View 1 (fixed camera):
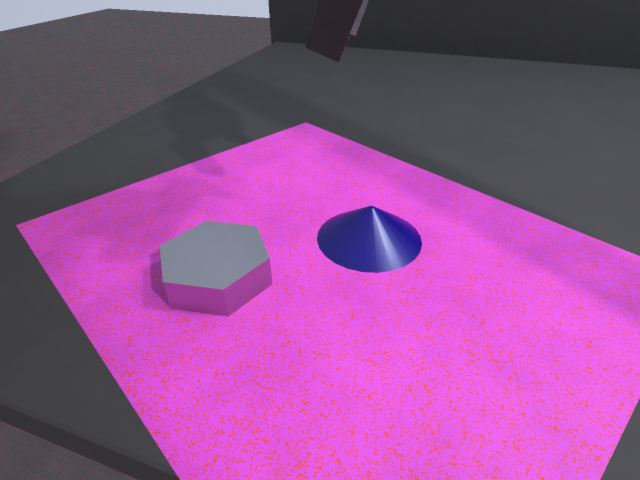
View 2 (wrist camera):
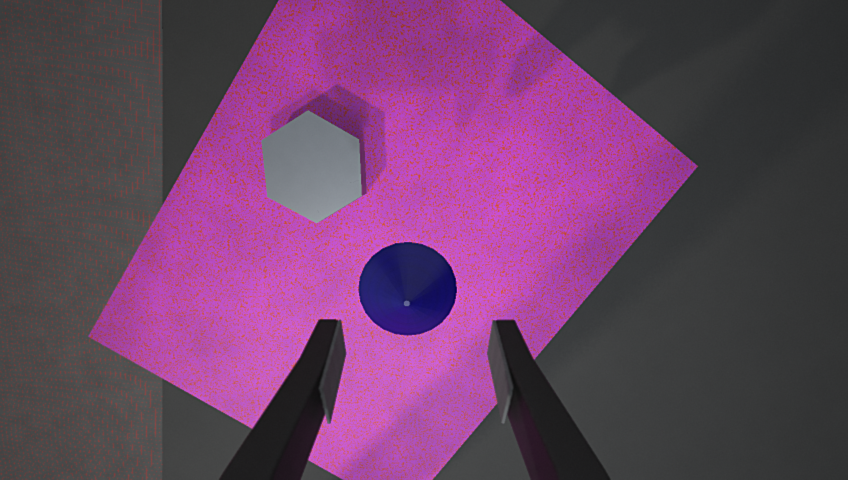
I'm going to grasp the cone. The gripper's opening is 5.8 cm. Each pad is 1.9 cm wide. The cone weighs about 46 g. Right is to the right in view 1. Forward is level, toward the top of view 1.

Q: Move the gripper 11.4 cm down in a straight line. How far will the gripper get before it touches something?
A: All the way
